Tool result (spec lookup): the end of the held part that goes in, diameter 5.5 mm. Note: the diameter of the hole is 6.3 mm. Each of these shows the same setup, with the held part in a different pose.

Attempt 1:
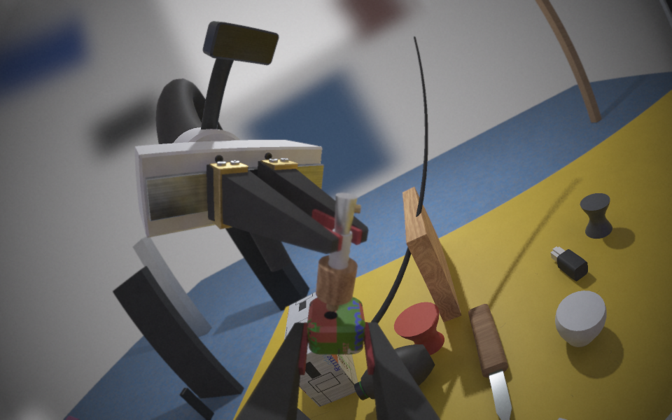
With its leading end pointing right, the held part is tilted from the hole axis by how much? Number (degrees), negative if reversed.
-6
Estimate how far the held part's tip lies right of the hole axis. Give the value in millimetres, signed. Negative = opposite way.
0.7
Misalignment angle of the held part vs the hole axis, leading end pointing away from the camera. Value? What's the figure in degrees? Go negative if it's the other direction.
2

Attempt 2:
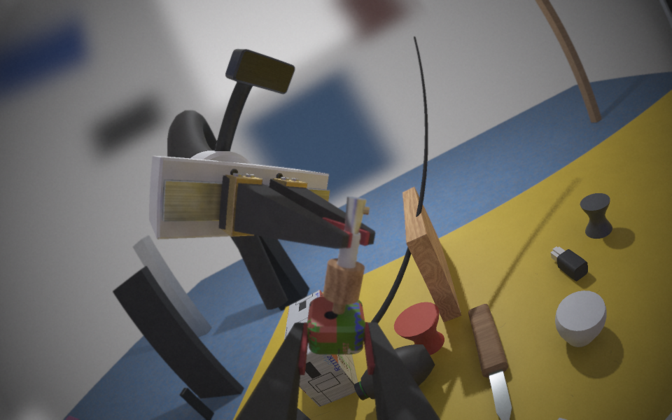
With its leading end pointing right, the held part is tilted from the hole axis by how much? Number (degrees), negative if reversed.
-8
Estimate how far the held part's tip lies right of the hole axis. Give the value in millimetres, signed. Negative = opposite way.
3.4
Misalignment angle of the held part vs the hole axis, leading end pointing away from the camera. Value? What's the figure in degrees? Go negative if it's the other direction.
-9

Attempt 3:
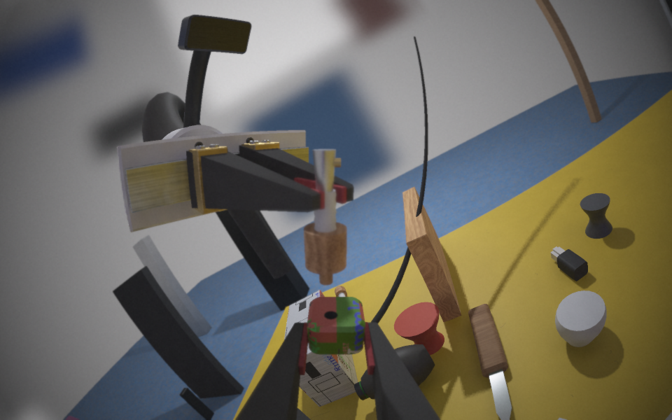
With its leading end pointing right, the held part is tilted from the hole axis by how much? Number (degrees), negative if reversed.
0
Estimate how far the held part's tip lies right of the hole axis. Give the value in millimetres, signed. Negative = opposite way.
-1.9
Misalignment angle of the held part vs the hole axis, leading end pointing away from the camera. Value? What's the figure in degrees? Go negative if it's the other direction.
0

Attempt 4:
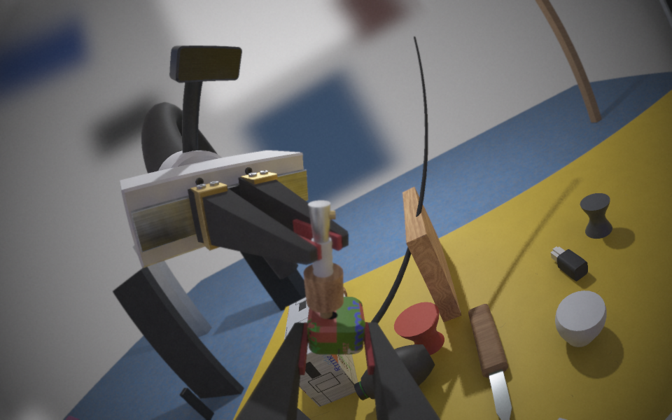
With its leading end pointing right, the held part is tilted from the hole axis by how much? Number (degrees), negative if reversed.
2
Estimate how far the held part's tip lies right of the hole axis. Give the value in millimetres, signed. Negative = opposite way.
-2.2
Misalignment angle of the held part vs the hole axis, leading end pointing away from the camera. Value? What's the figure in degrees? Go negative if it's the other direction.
2

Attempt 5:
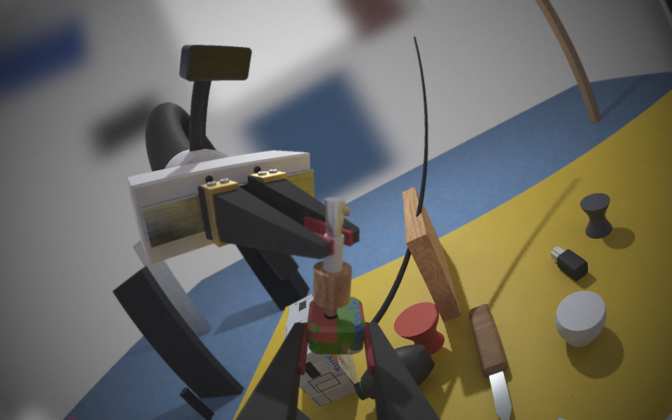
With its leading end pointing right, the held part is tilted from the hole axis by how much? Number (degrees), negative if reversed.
-2
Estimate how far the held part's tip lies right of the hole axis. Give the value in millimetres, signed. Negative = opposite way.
0.1
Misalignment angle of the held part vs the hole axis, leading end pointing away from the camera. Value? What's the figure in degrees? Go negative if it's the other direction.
-2

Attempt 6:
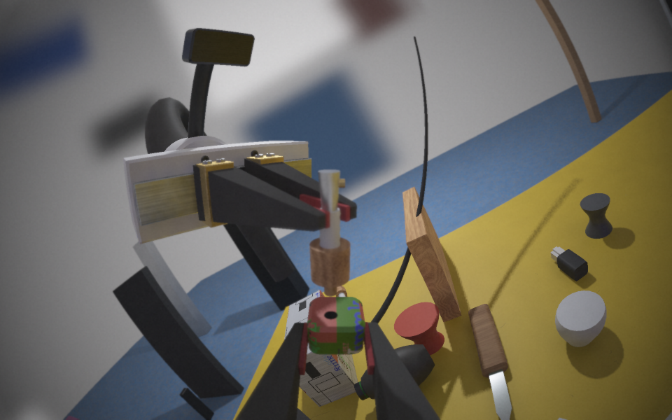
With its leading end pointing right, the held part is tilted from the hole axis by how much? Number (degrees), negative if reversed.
0
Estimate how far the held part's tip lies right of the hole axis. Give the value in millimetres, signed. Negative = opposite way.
-0.1
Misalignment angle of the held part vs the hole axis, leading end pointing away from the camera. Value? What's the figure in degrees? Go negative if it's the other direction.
0

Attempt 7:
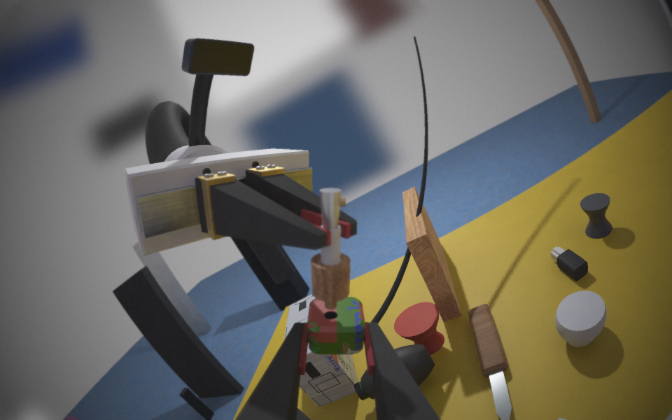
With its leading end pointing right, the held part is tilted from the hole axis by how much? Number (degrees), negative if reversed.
0
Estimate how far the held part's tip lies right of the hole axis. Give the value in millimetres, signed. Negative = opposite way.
0.0
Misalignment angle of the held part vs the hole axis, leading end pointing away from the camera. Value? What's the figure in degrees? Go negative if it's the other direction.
0

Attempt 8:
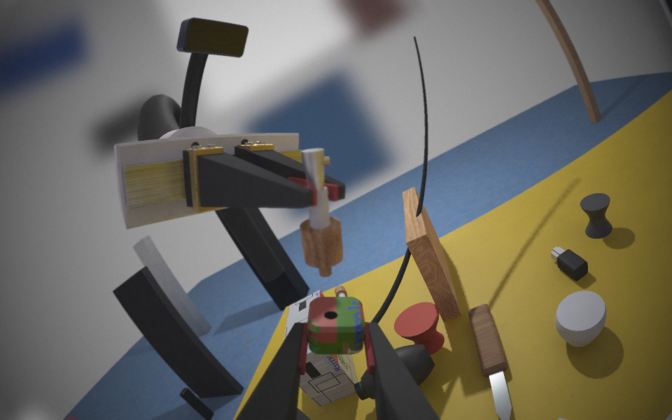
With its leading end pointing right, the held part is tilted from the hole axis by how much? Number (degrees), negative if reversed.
5
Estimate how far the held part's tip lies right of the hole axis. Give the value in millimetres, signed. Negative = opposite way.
-2.1
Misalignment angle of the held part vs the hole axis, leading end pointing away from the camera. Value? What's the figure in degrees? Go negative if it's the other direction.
4
